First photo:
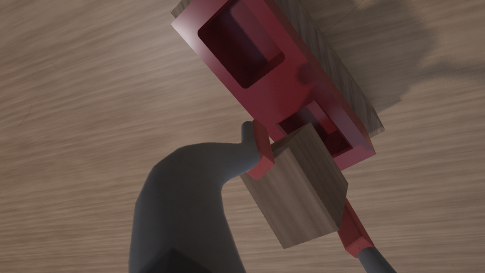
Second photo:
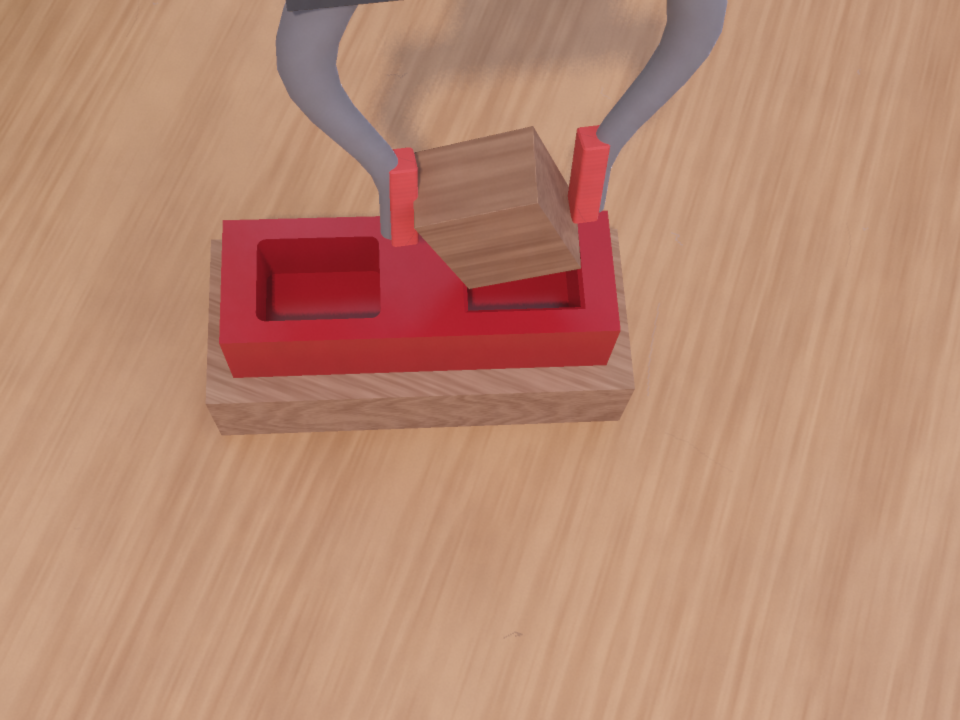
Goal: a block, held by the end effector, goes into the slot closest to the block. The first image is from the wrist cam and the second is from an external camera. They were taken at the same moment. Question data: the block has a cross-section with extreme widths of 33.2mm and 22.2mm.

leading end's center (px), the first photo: (308, 162)
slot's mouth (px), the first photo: (314, 136)
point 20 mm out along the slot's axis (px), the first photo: (315, 157)
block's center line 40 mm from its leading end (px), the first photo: (286, 197)
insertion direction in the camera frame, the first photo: [0.17, -0.52, 0.83]
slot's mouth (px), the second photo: (522, 272)
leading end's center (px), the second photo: (522, 243)
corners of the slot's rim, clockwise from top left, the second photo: (464, 239), (574, 236), (581, 305), (468, 308)
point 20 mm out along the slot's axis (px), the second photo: (528, 242)
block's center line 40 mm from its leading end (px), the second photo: (475, 179)
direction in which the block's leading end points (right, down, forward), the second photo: [0.33, 0.33, 0.88]
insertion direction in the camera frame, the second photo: [-0.05, 0.37, 0.93]
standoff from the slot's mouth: 24.8 mm
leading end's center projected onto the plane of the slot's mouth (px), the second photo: (515, 280)
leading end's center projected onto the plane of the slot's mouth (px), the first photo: (307, 135)
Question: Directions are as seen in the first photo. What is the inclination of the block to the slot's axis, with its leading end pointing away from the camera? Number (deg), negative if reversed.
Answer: +19
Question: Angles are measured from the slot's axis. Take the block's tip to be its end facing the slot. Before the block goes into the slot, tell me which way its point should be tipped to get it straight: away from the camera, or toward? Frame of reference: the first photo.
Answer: Toward
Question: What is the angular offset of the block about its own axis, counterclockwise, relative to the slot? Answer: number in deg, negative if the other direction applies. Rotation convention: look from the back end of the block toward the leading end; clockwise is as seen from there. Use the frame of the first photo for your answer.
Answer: -1
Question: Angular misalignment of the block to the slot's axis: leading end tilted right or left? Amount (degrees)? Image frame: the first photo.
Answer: right, 11°
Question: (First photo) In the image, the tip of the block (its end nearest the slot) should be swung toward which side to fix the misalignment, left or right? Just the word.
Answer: left
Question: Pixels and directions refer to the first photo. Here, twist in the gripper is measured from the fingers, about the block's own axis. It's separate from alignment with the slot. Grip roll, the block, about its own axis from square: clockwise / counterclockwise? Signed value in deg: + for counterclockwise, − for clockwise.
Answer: -9
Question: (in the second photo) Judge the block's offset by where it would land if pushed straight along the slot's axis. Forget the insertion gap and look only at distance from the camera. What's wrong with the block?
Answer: Too close to the camera.
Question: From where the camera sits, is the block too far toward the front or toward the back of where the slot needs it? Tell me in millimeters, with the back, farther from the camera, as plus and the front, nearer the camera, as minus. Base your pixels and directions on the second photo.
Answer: -3.3 mm
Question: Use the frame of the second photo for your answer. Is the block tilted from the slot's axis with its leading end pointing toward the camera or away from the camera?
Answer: away
